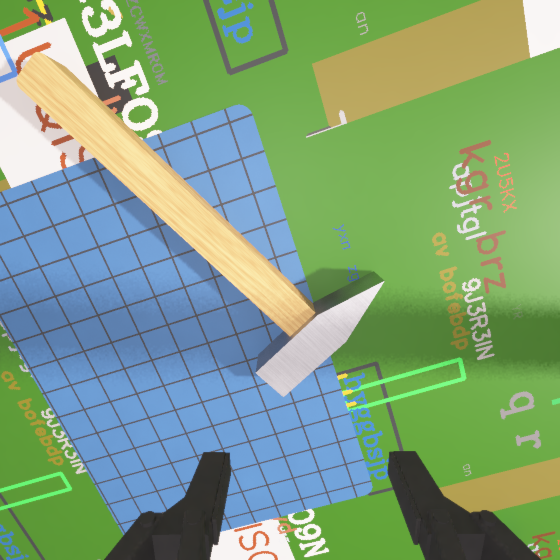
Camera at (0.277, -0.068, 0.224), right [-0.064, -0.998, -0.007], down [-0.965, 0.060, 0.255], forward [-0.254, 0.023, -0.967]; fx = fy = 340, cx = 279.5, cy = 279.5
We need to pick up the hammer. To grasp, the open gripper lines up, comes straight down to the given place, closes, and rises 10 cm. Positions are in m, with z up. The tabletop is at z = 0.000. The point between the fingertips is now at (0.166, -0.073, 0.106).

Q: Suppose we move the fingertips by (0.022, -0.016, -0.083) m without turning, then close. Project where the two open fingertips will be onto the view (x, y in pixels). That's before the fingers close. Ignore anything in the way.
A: (271, 331) and (375, 331)

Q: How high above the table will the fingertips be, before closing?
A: 0.022 m

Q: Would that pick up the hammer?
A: Yes

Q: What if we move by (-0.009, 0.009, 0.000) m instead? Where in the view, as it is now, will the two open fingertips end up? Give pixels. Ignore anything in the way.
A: (211, 481) and (366, 480)

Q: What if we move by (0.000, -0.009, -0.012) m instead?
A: (253, 441) and (398, 440)
